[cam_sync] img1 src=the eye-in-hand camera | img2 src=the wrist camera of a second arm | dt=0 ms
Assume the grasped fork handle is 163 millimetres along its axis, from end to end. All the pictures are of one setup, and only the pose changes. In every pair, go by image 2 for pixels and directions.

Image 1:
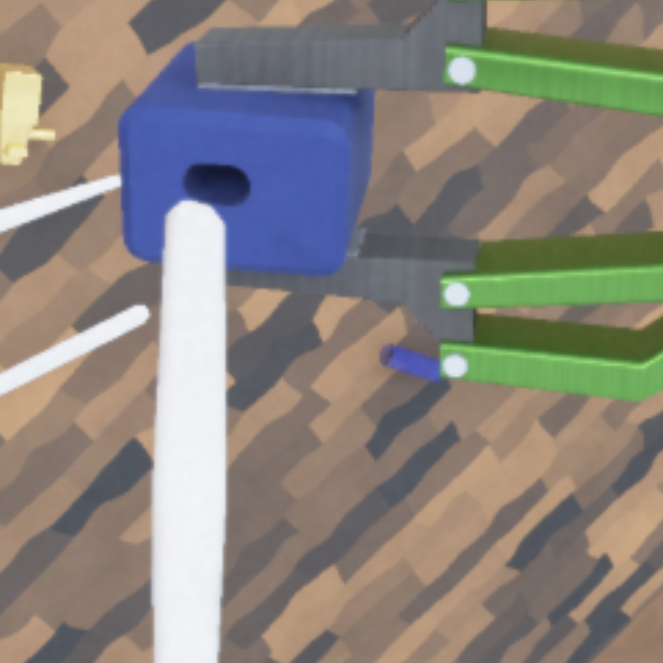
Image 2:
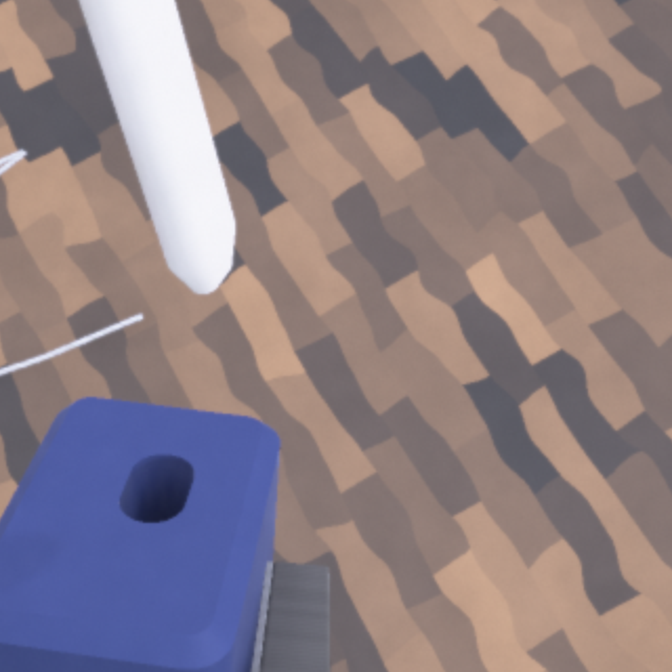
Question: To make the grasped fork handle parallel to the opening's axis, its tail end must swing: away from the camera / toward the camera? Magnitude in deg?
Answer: Away, 8°
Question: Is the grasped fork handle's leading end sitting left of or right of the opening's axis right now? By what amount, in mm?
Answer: Right, 5.7 mm
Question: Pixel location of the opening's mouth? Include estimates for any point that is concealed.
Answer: (157, 487)

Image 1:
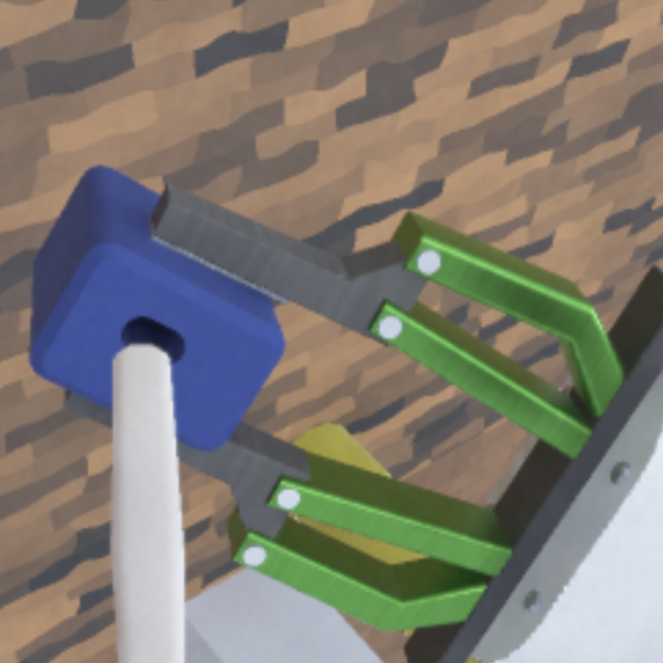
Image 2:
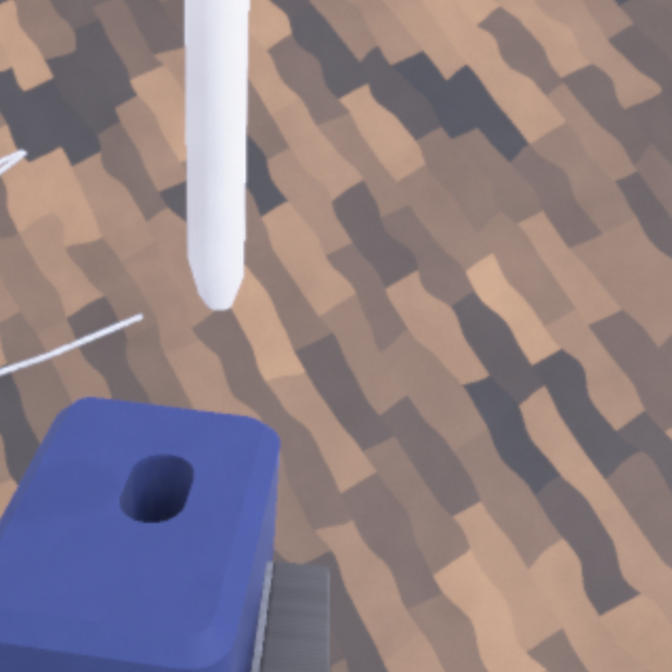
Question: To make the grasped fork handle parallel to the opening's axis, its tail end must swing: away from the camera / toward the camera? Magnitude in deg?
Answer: Toward, 2°
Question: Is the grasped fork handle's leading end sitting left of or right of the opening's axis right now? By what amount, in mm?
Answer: Right, 6.3 mm
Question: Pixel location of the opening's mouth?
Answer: (157, 487)

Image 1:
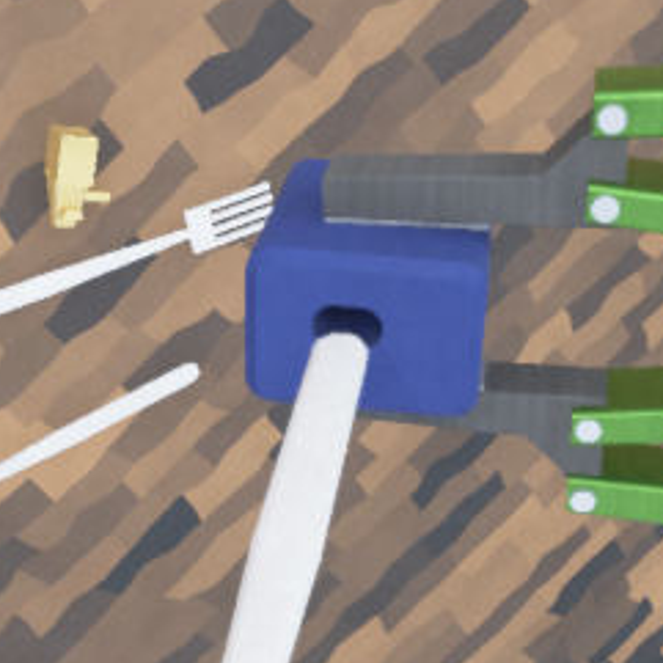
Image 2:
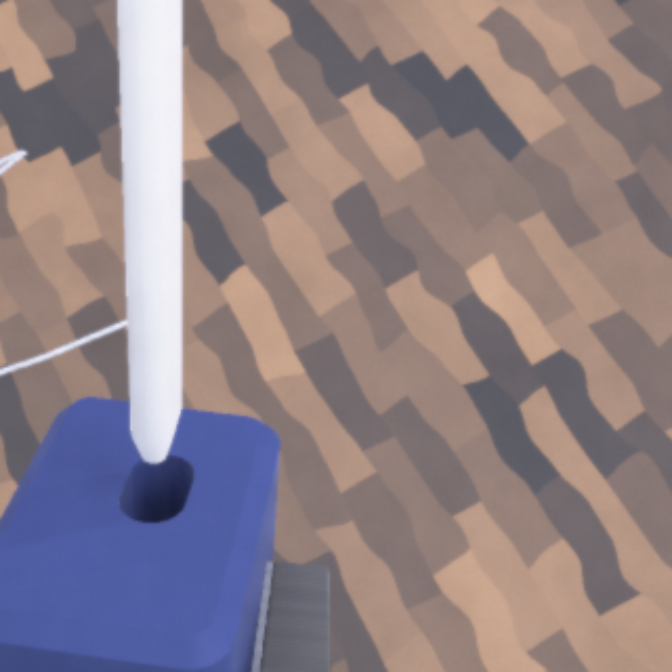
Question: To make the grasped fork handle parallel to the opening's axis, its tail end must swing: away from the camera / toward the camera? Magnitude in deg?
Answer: 0°
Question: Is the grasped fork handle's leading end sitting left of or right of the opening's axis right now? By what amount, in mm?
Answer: 0.0 mm
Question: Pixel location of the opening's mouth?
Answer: (157, 487)

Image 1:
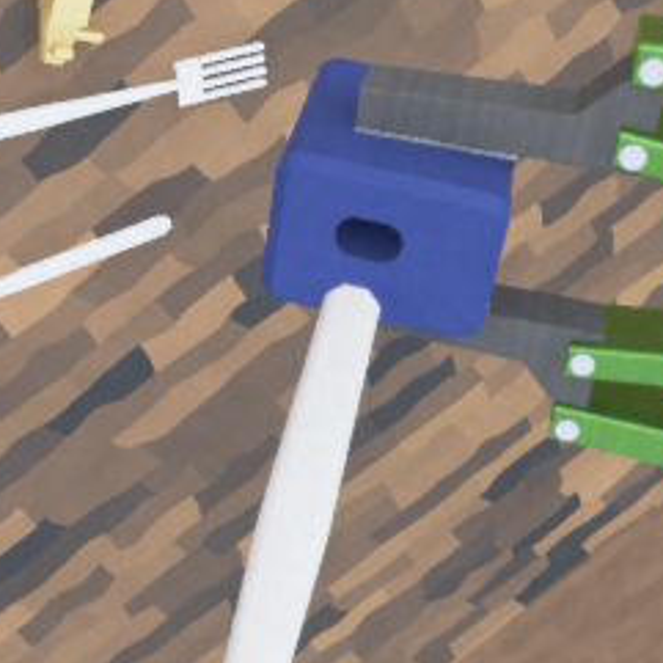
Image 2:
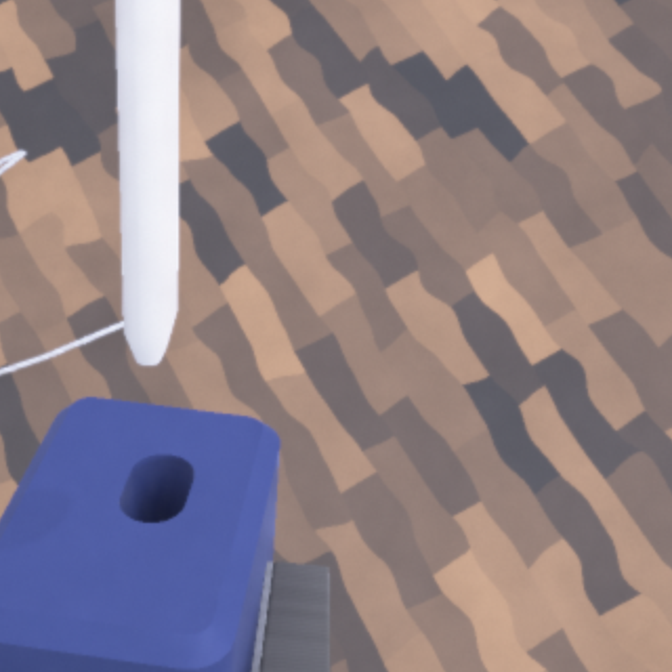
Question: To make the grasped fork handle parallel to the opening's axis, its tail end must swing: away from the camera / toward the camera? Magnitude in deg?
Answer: 0°
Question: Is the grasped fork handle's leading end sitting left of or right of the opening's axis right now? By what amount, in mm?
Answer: Left, 0.4 mm
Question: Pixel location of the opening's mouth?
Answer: (157, 487)

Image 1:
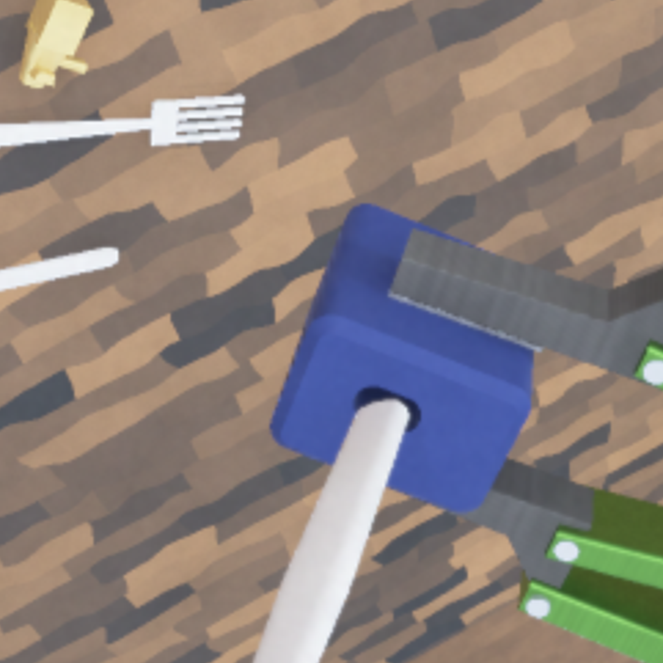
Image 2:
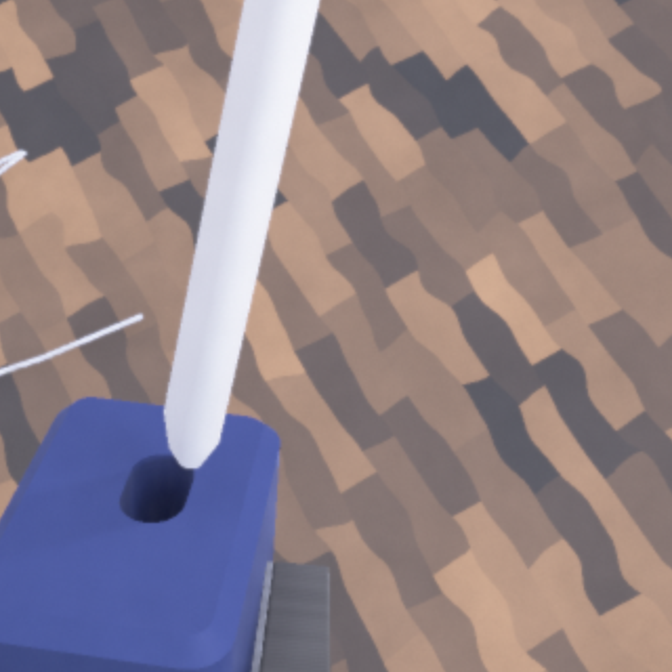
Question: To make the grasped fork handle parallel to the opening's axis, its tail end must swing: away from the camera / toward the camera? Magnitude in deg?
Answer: Toward, 3°
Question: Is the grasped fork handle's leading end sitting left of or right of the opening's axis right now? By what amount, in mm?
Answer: Right, 3.1 mm
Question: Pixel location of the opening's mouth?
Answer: (157, 487)

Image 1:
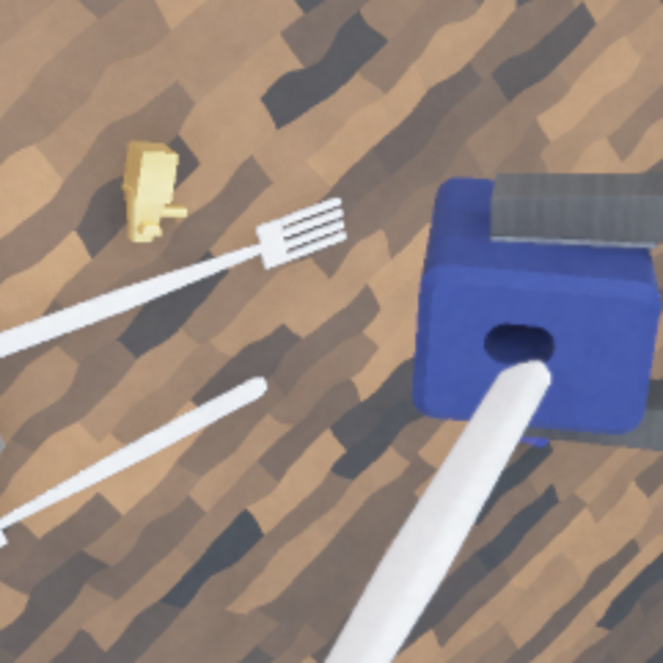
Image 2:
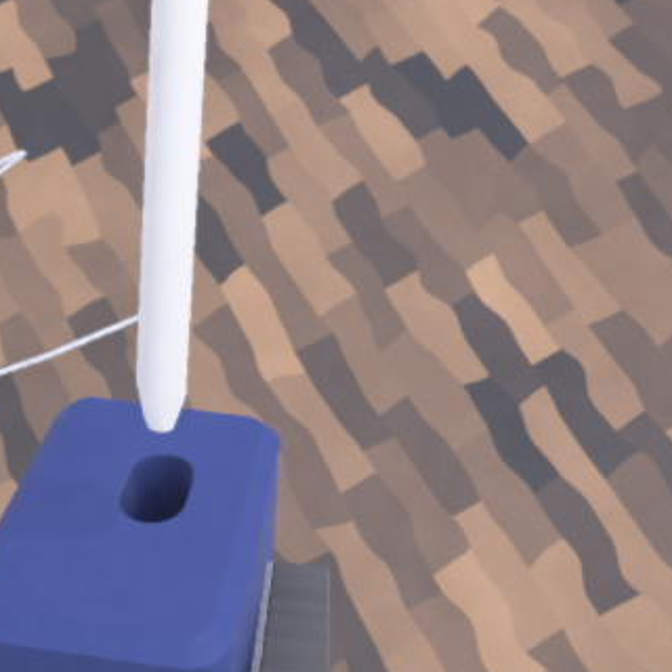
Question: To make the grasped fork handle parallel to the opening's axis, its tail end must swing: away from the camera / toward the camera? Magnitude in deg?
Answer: Toward, 13°
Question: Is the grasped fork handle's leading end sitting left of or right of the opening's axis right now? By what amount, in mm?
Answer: Right, 0.2 mm
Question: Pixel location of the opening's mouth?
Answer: (157, 487)
